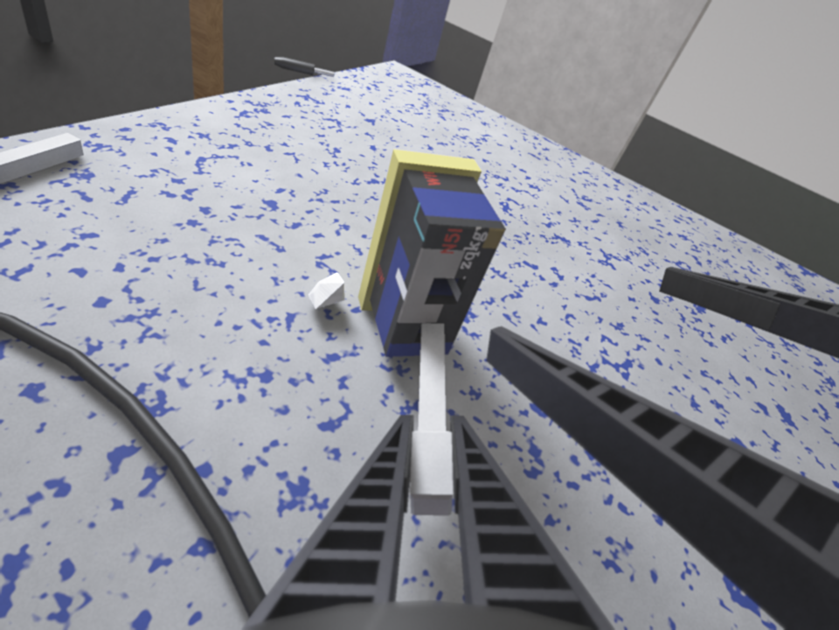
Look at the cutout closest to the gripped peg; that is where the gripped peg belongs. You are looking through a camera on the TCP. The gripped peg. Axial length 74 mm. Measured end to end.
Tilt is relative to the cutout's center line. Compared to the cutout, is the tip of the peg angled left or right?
Right.
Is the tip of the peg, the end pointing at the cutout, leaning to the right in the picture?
Yes
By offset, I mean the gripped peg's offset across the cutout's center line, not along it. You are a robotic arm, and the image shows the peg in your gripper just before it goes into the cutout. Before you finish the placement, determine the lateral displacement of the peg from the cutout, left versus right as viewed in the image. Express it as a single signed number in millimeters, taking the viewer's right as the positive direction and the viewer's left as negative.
+2.2 mm
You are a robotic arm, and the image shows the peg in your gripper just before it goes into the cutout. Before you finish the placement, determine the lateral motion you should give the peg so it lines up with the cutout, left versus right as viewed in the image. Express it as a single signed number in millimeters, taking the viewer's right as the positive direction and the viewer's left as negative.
-2.2 mm
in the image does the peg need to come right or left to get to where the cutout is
left
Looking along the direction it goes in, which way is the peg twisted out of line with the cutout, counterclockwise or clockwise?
It's twisted 16° counterclockwise out of line.
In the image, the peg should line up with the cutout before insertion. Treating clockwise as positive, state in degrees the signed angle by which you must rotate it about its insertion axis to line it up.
+16°
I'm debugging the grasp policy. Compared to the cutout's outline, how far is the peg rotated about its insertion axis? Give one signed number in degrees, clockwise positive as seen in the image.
-16°
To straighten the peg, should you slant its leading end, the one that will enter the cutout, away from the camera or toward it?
toward
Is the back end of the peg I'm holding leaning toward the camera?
Yes.
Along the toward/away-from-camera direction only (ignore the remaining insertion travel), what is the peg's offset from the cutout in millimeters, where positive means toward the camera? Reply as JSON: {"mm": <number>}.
{"mm": 4.7}
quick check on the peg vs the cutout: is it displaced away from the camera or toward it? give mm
toward the camera, 4.7 mm
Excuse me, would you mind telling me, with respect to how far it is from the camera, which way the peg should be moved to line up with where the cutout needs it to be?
Farther from the camera
